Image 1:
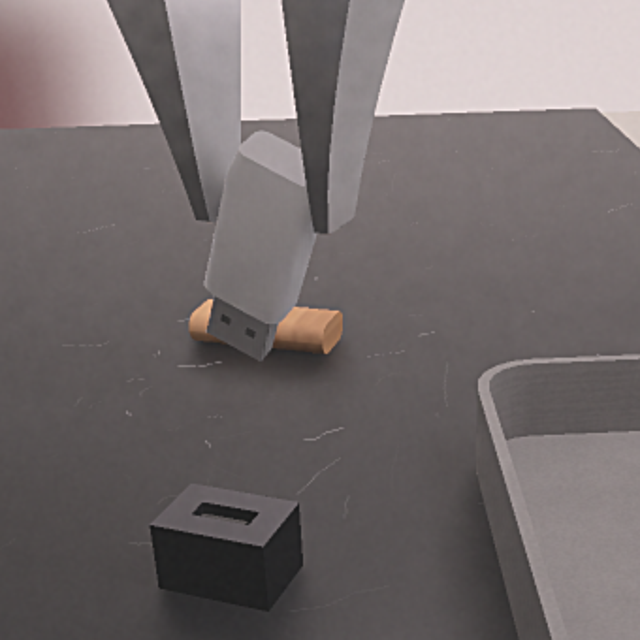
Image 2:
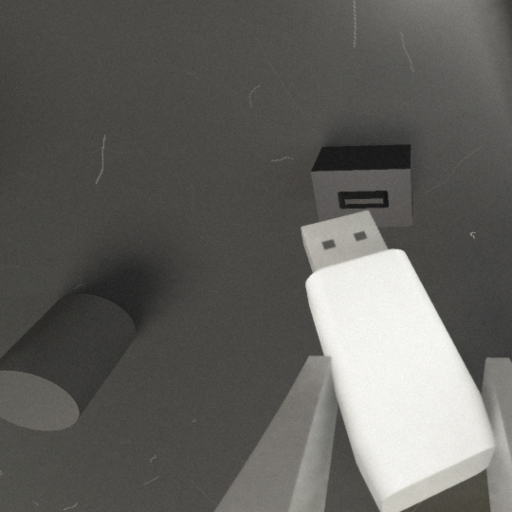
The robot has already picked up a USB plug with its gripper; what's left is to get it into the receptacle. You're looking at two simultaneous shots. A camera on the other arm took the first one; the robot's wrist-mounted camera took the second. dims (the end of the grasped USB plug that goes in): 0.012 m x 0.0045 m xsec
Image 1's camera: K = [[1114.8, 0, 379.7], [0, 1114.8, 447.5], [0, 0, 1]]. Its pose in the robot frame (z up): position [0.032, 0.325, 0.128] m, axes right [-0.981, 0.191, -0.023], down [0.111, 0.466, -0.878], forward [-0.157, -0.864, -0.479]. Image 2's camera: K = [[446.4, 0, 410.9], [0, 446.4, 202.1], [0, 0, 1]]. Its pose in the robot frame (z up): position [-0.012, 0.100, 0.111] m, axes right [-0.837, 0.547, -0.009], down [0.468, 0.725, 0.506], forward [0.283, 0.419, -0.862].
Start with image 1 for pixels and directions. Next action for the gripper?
Tilt the USB plug's rear end 13 deg left and 23 deg farther from the camera, pivoting on its tip. Twist it 2 deg counterclockwise, as seen from its rear end. Move the USB plug 5.7 mm left and 11.2 mm closer to the camera. Then push it straight in.

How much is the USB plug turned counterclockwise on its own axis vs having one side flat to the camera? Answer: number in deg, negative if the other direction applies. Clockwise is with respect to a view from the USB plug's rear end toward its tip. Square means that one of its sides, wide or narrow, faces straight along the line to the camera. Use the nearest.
-20
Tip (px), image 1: [238, 340]
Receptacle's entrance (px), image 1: [225, 513]
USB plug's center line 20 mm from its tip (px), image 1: [258, 261]
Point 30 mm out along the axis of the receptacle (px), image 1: [210, 371]
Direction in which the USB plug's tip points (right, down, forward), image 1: [-0.27, 0.63, 0.73]
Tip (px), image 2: [336, 226]
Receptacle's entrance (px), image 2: [363, 199]
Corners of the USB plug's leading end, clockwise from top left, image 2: [300, 225], [368, 208], [368, 226], [303, 244]
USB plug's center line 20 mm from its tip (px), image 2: [374, 319]
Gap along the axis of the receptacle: 30.9 mm
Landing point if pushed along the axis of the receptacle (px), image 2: [356, 153]
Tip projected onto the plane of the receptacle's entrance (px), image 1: [251, 481]
